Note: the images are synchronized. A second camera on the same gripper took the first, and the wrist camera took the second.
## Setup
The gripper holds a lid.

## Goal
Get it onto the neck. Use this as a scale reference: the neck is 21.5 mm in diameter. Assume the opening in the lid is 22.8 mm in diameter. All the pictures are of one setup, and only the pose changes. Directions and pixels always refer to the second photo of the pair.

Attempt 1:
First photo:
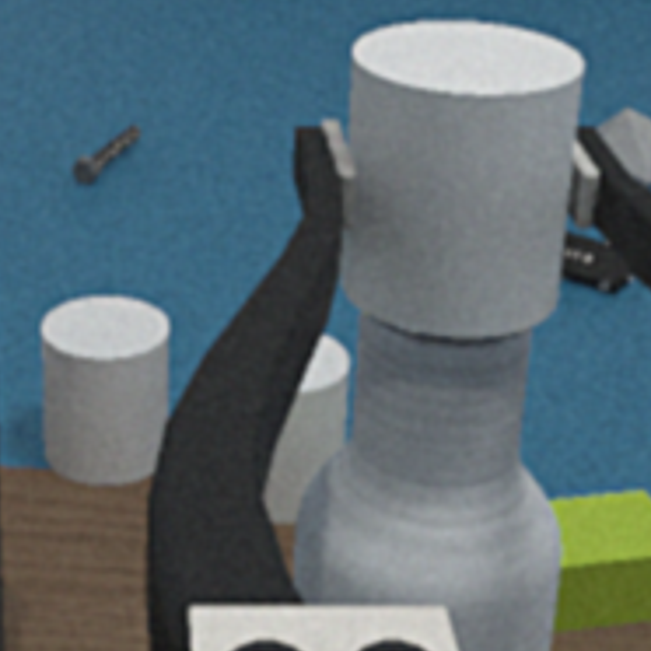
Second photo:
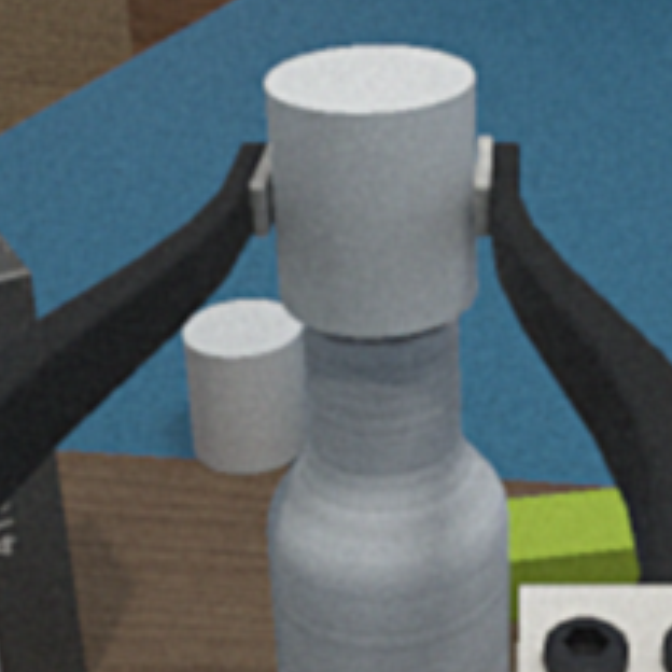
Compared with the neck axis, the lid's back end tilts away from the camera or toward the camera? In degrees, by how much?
0 degrees
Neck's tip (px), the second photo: [380, 308]
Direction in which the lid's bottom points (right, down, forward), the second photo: [0.00, 0.93, 0.37]

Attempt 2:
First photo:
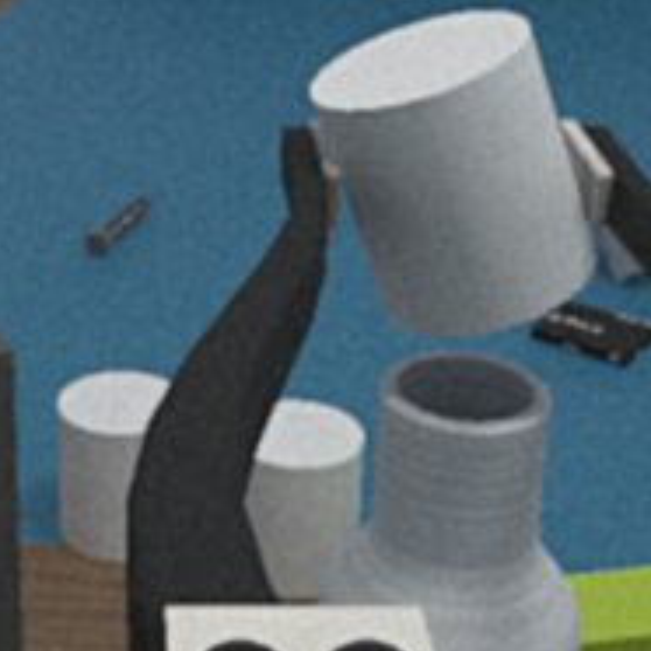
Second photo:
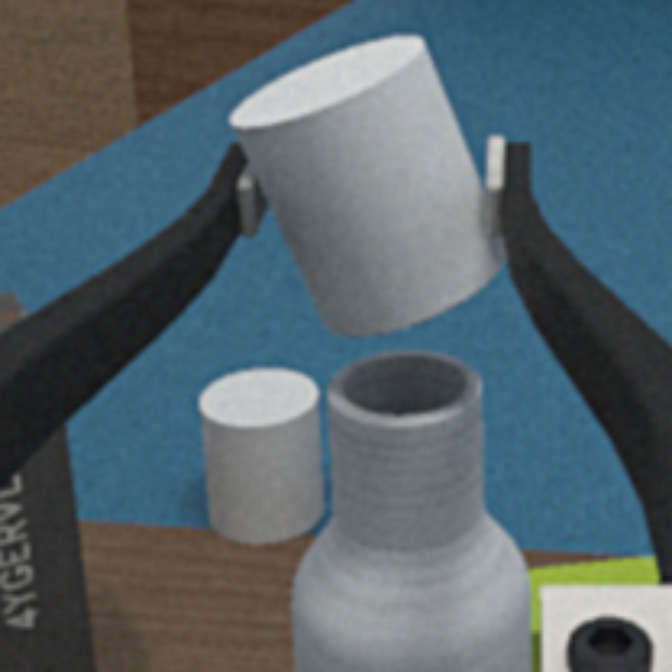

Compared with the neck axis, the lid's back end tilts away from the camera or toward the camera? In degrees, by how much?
Away, 2 degrees
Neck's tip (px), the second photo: [404, 384]
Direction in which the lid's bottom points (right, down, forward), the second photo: [0.35, 0.89, 0.31]

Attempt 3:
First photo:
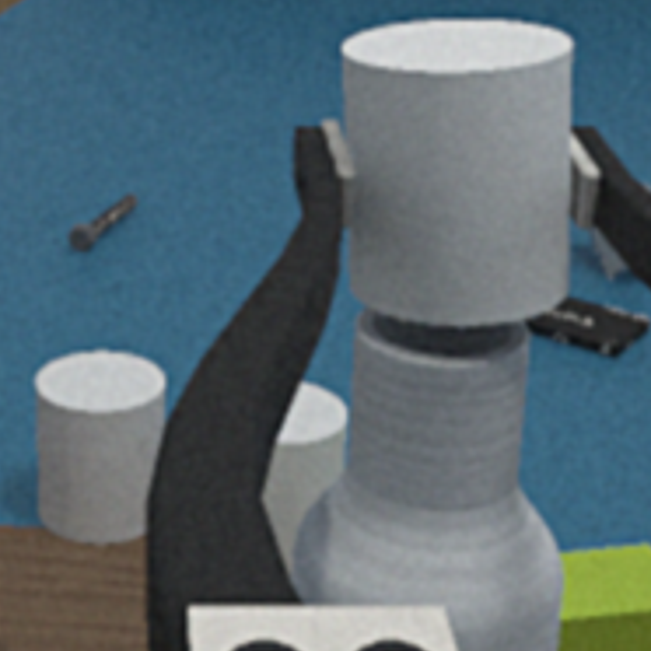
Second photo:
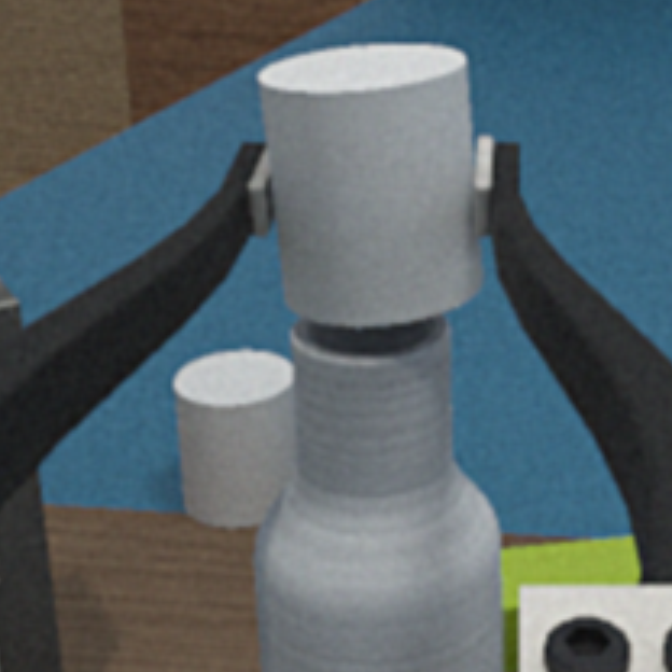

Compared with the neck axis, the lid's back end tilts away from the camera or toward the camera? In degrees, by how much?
Away, 3 degrees
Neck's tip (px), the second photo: [370, 326]
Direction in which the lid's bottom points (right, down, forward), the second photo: [0.07, 0.96, 0.27]

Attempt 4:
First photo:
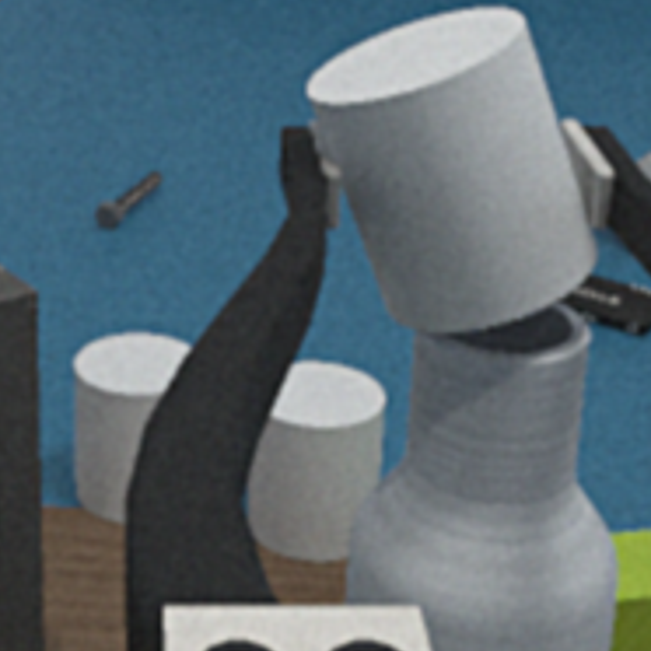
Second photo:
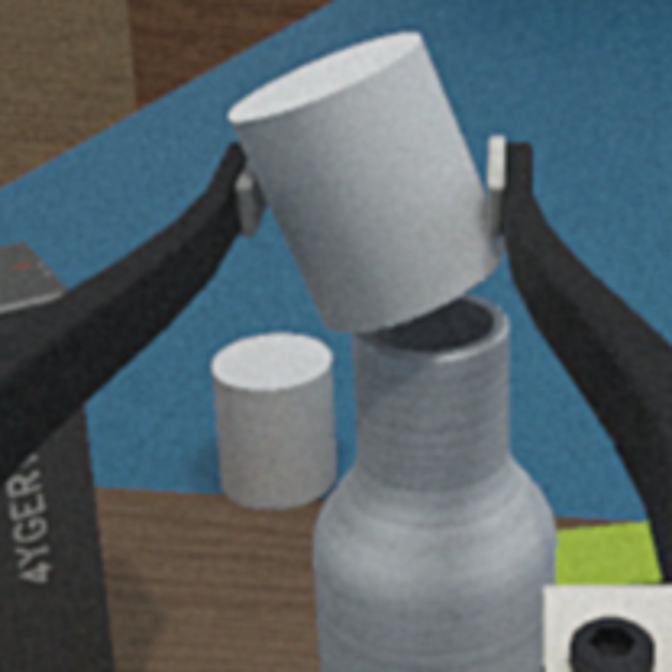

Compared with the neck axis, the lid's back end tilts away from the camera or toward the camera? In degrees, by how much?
Away, 4 degrees
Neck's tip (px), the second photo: [430, 322]
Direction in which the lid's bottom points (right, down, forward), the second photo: [0.36, 0.89, 0.26]

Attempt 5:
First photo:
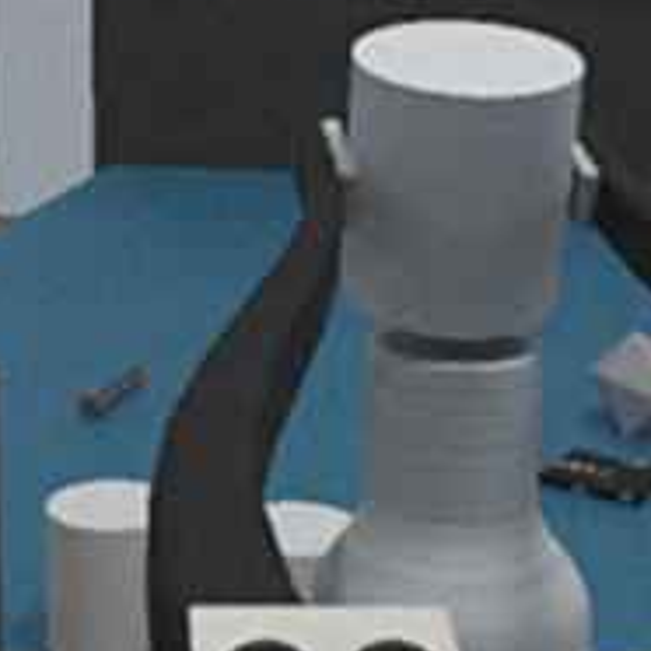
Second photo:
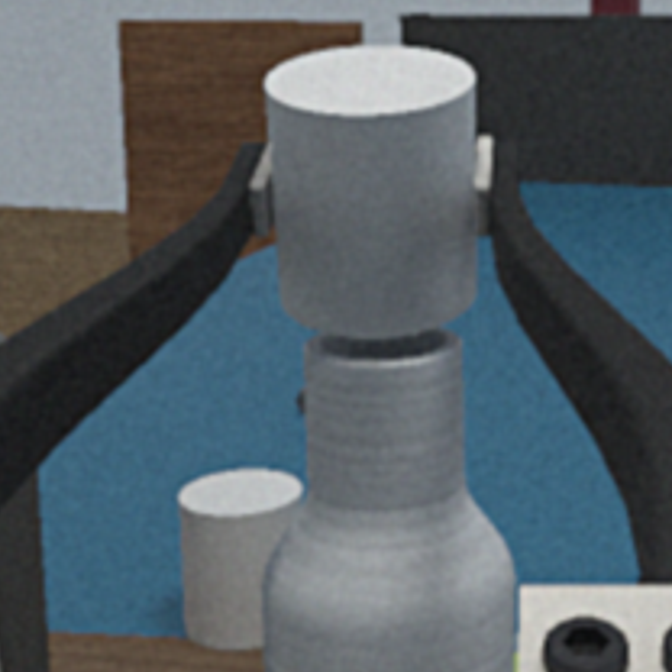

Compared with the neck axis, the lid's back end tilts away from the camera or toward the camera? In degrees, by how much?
Toward, 14 degrees
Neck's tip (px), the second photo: [383, 341]
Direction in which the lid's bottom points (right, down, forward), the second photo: [0.00, 0.93, 0.37]
